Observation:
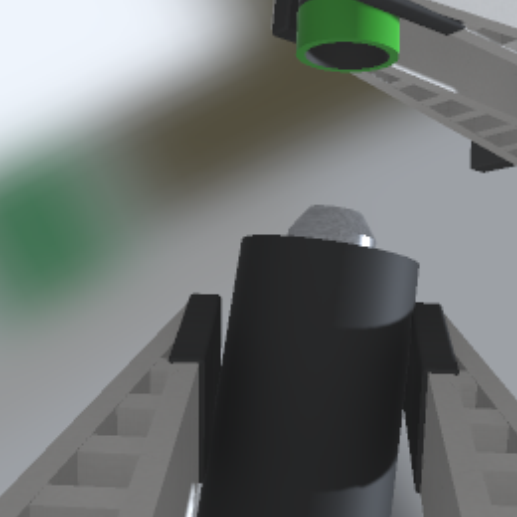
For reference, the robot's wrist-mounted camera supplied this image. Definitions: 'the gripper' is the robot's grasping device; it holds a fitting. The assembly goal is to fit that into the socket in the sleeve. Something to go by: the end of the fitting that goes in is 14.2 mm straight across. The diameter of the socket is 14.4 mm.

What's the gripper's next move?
Tilt the fitting's tail end 6° right, pivoting on its tip. Move the fitting 1.1 mm right and 2.9 mm away from the camera. Then slide it straight in.
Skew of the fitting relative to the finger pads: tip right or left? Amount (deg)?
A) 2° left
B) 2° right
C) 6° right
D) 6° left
C
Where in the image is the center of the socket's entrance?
[347, 56]
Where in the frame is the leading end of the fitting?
[335, 211]
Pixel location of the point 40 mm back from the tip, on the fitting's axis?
[299, 474]
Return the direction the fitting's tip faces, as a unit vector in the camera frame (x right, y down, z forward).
[0.15, -0.95, 0.26]
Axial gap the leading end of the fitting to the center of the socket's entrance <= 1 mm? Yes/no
no
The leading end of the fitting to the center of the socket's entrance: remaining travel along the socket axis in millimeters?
27.2 mm
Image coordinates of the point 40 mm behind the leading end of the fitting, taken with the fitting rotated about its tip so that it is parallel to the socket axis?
[327, 477]
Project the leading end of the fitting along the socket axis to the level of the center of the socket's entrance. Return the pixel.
[340, 50]
